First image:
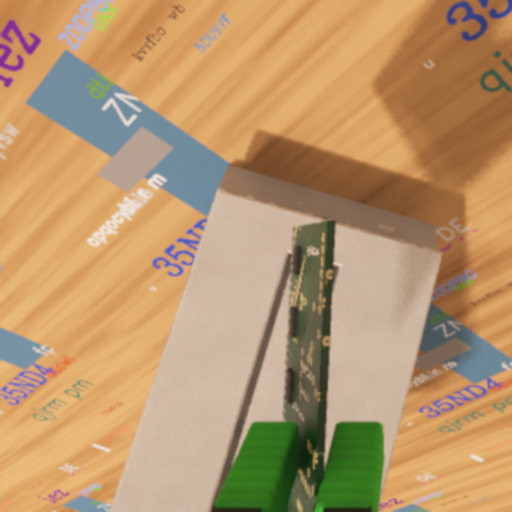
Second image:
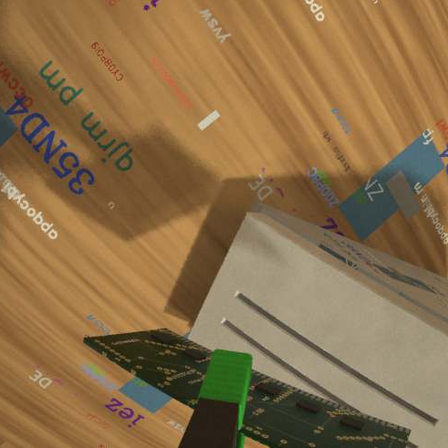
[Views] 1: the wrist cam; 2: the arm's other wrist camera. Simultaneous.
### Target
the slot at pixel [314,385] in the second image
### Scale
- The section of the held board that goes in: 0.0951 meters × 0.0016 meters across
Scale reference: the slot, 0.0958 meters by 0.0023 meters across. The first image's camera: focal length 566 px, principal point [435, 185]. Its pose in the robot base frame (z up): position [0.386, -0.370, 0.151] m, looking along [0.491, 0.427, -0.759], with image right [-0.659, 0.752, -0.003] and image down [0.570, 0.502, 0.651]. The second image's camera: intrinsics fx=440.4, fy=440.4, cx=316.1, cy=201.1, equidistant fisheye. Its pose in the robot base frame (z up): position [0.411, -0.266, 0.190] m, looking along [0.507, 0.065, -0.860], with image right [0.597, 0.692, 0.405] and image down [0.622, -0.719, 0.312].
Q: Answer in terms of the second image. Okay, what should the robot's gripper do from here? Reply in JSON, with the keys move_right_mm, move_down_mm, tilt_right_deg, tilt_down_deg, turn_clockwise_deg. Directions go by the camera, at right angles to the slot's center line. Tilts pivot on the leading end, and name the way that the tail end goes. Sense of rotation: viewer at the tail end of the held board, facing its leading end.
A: {"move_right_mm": 2.5, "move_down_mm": 11.5, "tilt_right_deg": -2, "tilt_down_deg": 5, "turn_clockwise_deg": 14}

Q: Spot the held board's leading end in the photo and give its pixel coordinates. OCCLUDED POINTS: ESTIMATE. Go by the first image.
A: [285, 422]

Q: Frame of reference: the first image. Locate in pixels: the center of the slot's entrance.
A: [243, 414]

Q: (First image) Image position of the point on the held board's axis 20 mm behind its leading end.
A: [298, 449]

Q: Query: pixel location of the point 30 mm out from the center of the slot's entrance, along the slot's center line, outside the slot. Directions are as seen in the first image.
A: [239, 448]

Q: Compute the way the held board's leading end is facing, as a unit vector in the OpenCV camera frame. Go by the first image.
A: [-0.38, 0.10, 0.92]

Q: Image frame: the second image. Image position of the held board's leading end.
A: [275, 381]

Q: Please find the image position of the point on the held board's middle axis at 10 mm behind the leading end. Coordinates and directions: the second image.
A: [263, 387]

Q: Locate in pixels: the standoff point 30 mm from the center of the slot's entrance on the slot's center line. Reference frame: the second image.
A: [283, 412]

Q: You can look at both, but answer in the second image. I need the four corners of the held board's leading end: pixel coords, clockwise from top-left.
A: [171, 330], [404, 427], [402, 431], [170, 334]

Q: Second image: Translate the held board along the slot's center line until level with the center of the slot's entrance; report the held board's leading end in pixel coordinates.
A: [308, 358]

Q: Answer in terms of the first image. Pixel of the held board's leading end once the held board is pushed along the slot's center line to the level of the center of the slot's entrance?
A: [281, 393]

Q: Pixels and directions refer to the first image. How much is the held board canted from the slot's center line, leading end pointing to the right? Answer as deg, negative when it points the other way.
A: -6
